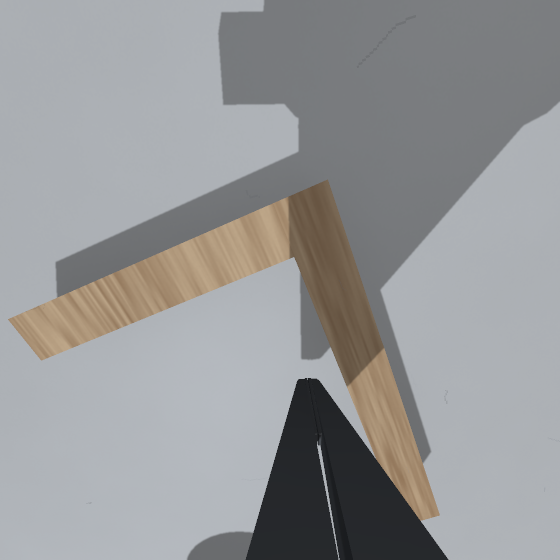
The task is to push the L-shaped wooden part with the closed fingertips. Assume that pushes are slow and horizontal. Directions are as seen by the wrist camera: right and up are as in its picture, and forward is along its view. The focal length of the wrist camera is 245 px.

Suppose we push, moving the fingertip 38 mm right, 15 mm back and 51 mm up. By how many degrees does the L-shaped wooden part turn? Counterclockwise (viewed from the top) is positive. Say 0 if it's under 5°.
34

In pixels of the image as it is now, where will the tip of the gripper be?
[440, 233]

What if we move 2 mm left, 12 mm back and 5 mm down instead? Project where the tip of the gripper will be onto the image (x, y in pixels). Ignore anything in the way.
[306, 414]

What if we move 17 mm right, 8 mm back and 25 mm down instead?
[361, 468]
